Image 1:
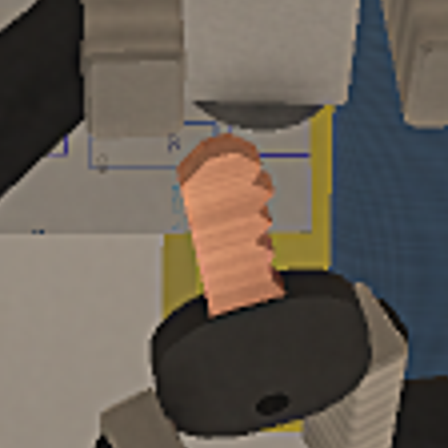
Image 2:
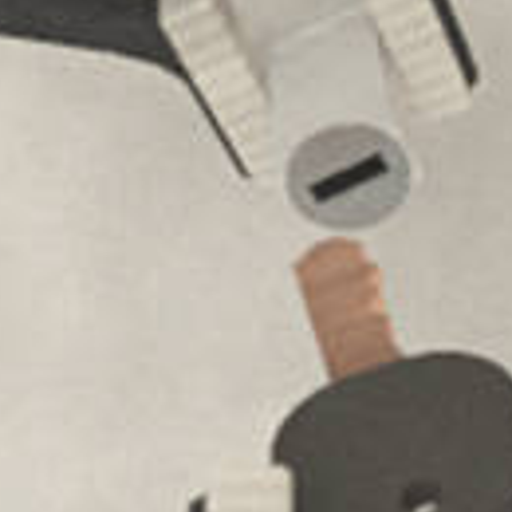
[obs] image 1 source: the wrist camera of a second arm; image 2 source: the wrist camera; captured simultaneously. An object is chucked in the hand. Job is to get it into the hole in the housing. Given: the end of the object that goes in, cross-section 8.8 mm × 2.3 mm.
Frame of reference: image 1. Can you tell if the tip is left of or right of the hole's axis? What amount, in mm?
left, 3.1 mm
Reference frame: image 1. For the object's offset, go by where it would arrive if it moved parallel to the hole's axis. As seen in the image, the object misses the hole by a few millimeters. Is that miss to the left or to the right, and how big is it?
To the left, 3.1 mm
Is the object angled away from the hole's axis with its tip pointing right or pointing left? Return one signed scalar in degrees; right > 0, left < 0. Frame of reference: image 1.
-9.1
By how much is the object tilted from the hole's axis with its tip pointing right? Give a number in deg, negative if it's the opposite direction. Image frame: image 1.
-9.1
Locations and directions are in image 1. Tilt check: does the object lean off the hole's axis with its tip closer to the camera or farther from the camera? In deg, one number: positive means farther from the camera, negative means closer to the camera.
+0.5
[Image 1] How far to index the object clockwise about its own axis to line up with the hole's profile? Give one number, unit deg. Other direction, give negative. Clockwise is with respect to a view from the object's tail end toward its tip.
-13.4
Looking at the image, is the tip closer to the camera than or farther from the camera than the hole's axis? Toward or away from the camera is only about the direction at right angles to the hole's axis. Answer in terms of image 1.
closer
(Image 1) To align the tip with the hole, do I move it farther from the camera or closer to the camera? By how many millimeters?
farther, 0.7 mm
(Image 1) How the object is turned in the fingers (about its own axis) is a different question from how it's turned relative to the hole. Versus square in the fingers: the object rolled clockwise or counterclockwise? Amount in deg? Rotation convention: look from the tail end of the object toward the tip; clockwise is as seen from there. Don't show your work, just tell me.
counterclockwise, 16.1 deg
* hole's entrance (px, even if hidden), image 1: (257, 60)
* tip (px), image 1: (218, 146)
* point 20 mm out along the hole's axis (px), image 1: (248, 192)
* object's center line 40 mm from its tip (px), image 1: (264, 372)
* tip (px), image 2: (328, 247)
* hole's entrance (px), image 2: (348, 178)
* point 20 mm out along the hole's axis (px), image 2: (361, 284)
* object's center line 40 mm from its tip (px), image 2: (414, 481)
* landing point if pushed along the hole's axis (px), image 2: (322, 186)
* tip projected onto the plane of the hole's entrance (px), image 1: (222, 64)
